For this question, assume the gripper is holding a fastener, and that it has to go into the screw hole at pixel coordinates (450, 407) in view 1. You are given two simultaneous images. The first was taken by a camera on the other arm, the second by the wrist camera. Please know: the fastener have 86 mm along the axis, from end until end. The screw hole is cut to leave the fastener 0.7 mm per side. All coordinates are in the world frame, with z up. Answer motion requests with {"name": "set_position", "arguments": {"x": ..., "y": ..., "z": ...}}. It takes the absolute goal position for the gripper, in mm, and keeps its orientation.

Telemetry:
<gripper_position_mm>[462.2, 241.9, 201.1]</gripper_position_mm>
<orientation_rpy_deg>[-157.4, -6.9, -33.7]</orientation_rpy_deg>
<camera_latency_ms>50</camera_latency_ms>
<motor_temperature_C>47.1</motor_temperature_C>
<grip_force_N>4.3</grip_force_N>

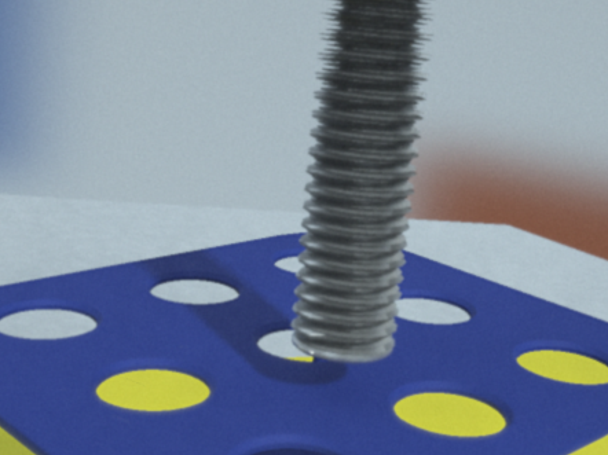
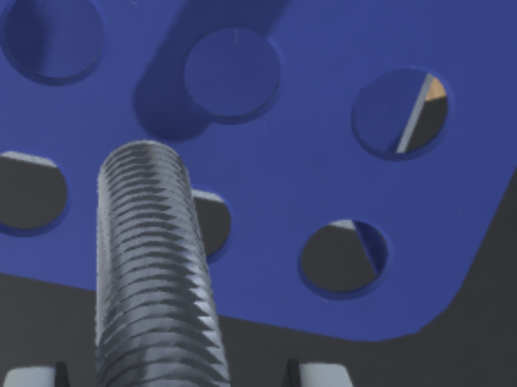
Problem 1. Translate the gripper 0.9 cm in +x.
{"name": "set_position", "arguments": {"x": 471.2, "y": 241.9, "z": 201.1}}
